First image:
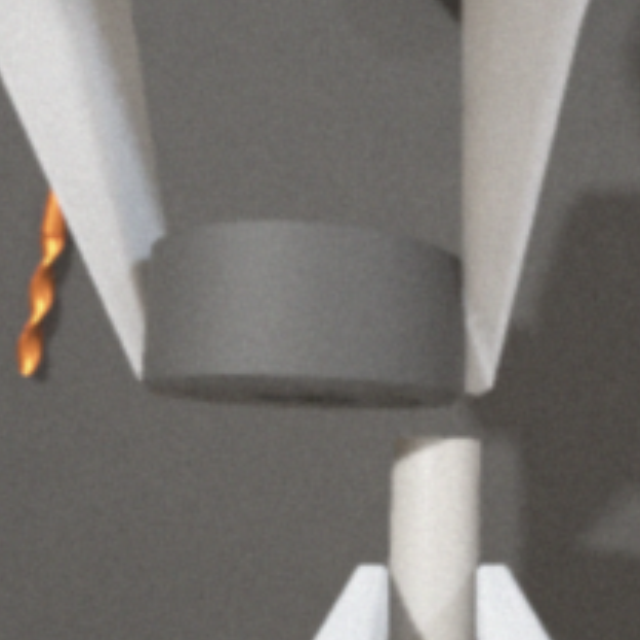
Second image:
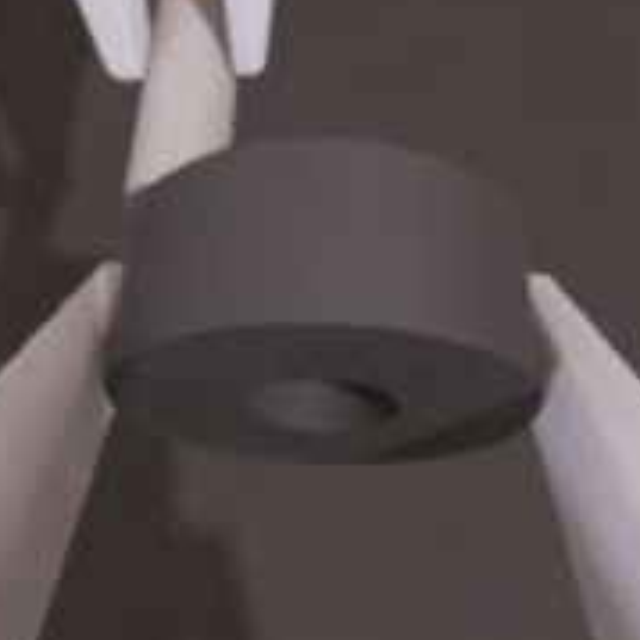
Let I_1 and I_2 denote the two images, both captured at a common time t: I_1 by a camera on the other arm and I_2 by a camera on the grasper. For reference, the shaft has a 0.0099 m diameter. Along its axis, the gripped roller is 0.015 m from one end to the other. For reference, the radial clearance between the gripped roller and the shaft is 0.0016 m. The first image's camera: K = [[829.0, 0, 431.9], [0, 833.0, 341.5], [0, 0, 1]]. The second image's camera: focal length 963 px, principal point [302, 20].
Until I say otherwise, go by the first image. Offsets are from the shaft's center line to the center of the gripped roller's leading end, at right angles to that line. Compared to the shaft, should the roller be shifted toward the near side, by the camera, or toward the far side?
Toward the far side, 1 mm.
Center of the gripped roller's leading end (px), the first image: [305, 399]
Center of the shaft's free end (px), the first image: [436, 439]
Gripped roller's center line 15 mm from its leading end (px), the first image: [311, 269]
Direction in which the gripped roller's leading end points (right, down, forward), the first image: [-0.03, 0.99, -0.15]
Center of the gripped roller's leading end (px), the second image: [325, 234]
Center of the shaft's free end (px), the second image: [174, 207]
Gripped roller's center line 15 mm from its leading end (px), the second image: [321, 401]
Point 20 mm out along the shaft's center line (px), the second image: [146, 419]
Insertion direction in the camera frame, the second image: [0.04, -0.78, 0.63]
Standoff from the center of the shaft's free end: 4 mm
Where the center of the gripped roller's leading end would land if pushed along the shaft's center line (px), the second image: [326, 195]
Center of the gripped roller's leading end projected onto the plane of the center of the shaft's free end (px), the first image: [303, 435]
